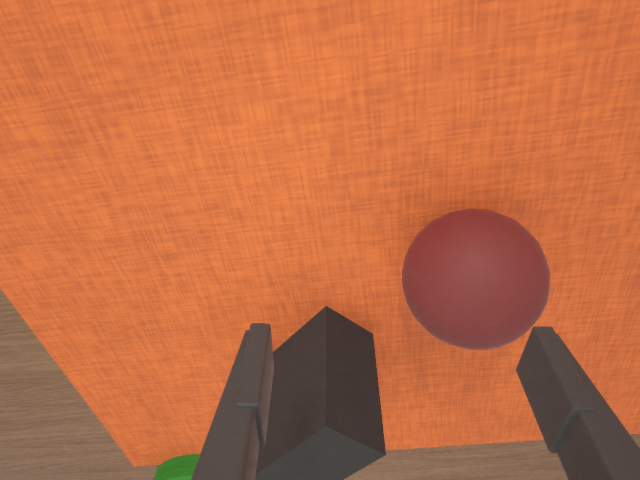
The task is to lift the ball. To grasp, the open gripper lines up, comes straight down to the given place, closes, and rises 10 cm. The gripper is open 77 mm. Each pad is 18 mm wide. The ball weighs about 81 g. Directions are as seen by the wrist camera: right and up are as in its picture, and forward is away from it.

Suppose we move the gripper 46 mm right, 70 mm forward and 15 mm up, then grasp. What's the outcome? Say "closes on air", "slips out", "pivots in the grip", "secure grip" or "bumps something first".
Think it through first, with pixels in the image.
Open fingertips: (388, 278) and (555, 280)
Their height above the table: 31 mm
Way in: clear.
The fingers overlap it by 33 mm from their tips.
Width at the pads: 63 mm
Once gripped, the pads press on it head-on.
Weight: about 81 g
Center of mass: (472, 278), 2 mm horizontally from the middle of where it's gripped
The pads can hold that.
Answer: secure grip

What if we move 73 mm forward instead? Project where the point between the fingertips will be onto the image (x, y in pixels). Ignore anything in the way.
(370, 310)

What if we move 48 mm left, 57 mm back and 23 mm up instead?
(187, 294)

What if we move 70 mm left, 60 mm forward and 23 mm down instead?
(215, 366)

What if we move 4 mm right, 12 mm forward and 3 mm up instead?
(403, 329)
